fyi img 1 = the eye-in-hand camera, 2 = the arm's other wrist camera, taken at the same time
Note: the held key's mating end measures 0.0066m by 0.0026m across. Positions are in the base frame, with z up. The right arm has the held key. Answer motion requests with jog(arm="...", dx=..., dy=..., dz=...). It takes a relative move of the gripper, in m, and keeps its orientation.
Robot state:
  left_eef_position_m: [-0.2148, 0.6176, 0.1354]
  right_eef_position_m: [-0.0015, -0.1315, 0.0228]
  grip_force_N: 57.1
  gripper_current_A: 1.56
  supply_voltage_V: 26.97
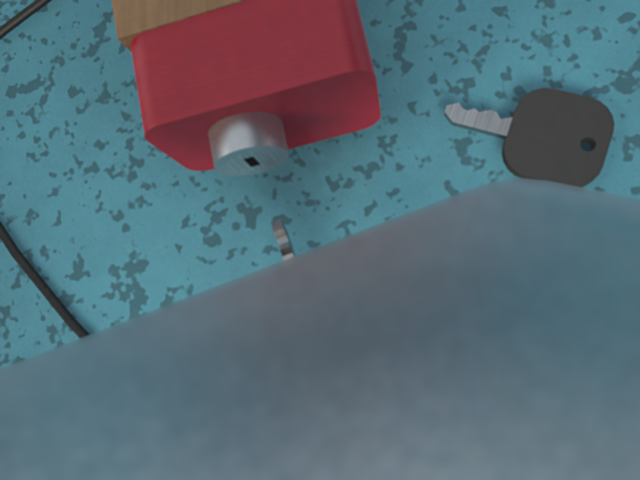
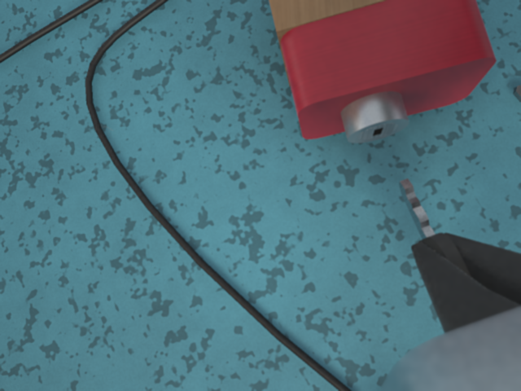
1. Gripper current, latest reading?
1.56 A
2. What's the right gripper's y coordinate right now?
-0.1315
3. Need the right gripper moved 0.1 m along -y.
jog(arm="right", dx=0.0000, dy=-0.1000, dz=0.0000)
